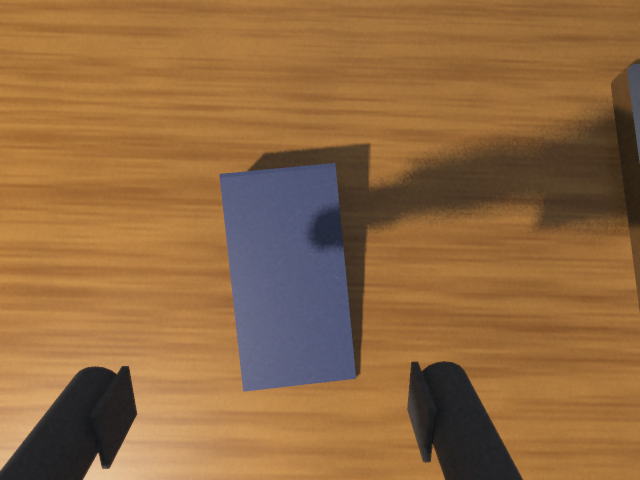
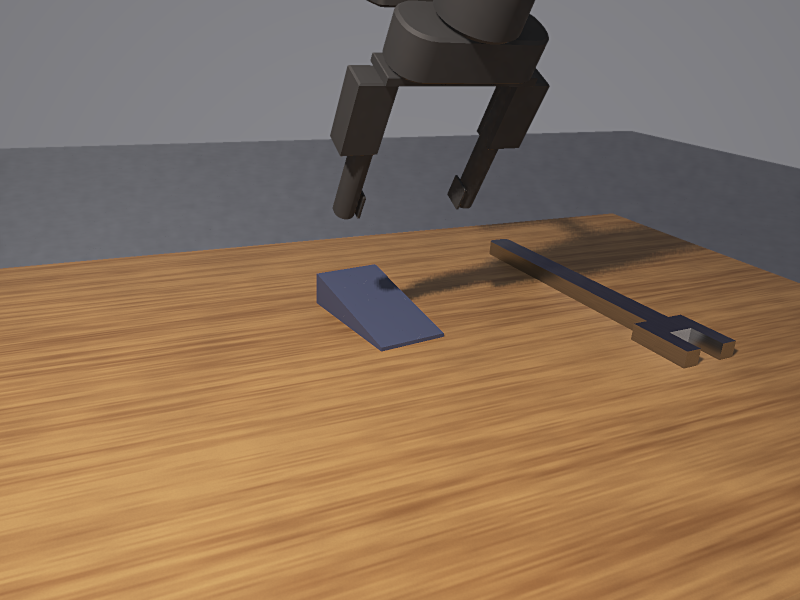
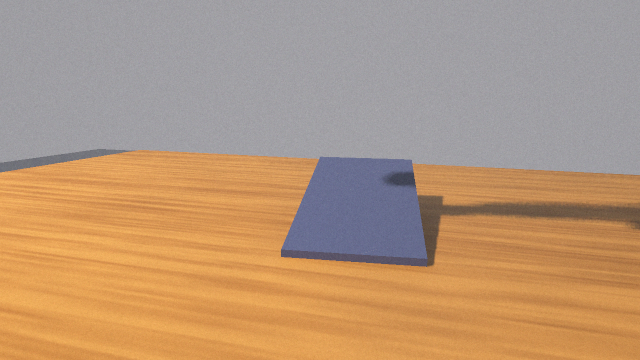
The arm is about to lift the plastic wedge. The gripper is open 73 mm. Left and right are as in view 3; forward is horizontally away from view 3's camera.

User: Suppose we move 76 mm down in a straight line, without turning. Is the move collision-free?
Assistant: Yes.
